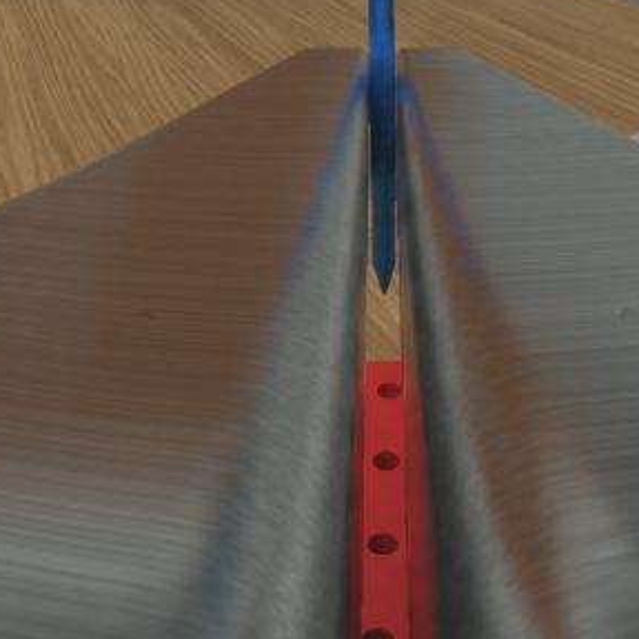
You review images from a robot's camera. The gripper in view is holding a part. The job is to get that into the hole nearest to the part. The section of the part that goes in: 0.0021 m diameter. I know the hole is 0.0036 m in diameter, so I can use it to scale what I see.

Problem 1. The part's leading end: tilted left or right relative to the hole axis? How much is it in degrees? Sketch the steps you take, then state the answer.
Leading end at (384, 293)
20 mm back along its center line: (382, 80)
If it were straight, that would be at (385, 90)
The difference has a component of 3.0 px left
At about 12.29 px/mm, that's 3.0 / 12.29 = 0.2 mm
Its top leans asin(0.2 / 20) = 1° that way, so its leading end points right
=> right, 1°

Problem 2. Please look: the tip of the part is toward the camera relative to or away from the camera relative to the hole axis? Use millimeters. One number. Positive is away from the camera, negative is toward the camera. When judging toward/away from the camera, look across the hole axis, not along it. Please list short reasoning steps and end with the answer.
Leading end at (384, 293), hole at (382, 544)
Gap along the axis ≈ 42.7 mm
Pushed straight in, it lands at (383, 570)
Its miss has a component of 26.5 px toward the camera
Scale that way ≈ 6.23 px/mm
Offset = 26.5 / 6.23 = 4.3 mm
=> -4.3

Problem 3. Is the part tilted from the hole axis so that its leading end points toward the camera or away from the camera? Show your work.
Leading end at (384, 293)
20 mm back along its center line: (382, 80)
If it were straight, that would be at (385, 90)
The difference has a component of 12.7 px away from the camera
At about 4.58 px/mm, that's 12.7 / 4.58 = 2.8 mm
Its top leans asin(2.8 / 20) = 8° that way, so its leading end points toward the camera
=> toward
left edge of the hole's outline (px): (367, 543)
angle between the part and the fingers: 98°
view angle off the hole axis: 38°
